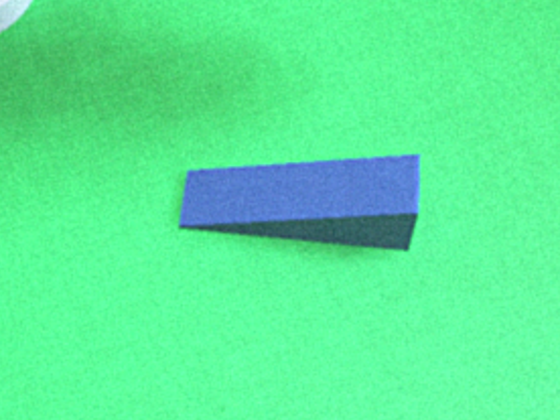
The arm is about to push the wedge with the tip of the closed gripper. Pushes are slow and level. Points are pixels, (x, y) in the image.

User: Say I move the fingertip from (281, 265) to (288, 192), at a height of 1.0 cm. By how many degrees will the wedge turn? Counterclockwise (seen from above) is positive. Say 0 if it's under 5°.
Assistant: -28
